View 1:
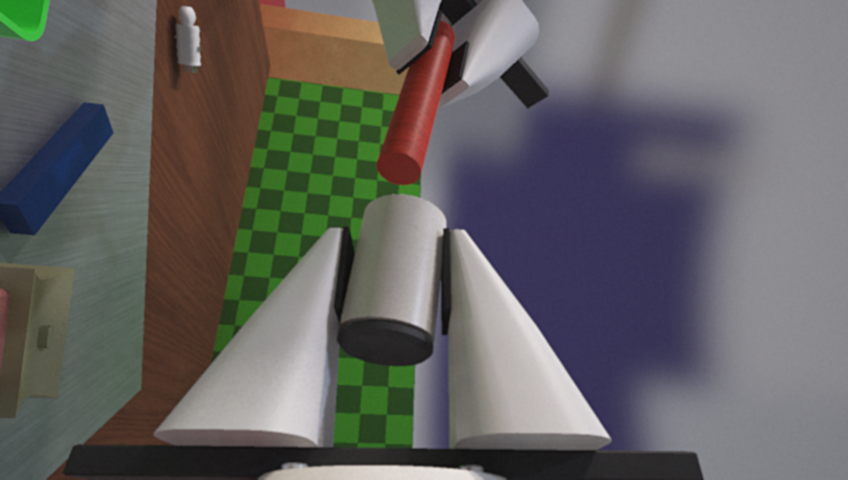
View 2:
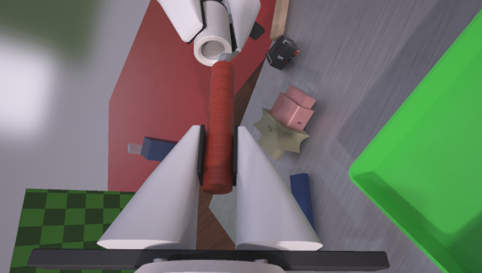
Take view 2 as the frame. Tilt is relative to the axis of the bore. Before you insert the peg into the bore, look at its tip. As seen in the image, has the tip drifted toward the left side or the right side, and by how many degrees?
The right side, 5 degrees
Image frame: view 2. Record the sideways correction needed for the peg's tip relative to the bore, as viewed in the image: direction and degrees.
Left, 5°
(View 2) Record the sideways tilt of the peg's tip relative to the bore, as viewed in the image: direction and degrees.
Right, 5°
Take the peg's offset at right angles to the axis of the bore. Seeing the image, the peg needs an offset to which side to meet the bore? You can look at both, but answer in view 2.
The left
